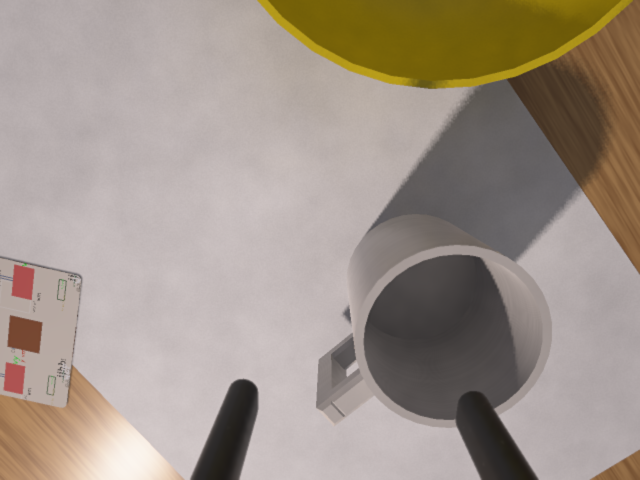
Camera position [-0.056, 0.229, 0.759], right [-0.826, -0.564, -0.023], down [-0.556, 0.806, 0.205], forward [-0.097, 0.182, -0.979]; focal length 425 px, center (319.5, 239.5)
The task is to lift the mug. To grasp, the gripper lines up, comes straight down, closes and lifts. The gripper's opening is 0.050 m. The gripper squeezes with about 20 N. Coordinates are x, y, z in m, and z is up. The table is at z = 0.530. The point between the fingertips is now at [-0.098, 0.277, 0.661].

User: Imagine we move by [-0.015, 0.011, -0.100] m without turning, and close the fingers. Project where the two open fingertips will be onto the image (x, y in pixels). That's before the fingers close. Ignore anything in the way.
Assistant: [306, 314] and [407, 319]

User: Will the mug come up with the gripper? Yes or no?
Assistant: Yes

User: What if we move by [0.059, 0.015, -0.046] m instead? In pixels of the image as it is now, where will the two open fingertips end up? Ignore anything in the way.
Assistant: [116, 269] and [257, 276]

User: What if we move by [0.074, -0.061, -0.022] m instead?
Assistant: [163, 34] and [353, 42]

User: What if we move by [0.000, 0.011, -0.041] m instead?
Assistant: [261, 355] and [402, 362]

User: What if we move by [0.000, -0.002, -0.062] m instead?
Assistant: [286, 306] and [412, 313]
